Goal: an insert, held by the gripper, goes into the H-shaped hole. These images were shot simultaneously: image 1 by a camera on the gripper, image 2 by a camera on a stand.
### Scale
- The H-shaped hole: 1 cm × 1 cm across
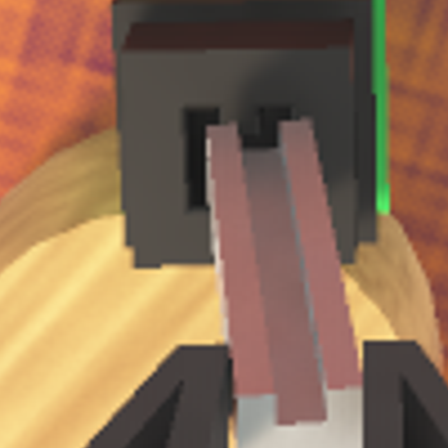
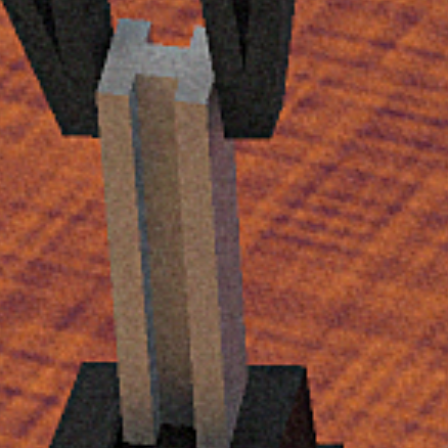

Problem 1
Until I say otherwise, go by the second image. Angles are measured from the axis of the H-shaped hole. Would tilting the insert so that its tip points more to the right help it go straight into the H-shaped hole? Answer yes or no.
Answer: yes
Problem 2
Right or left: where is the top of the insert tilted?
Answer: right
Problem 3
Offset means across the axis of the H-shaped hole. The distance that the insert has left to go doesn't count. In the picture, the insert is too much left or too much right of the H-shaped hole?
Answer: Too much right
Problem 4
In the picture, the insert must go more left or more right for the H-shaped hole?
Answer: More left
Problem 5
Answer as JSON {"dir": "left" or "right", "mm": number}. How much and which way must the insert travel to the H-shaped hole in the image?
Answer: {"dir": "left", "mm": 1.8}
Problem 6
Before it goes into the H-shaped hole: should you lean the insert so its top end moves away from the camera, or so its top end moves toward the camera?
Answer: away
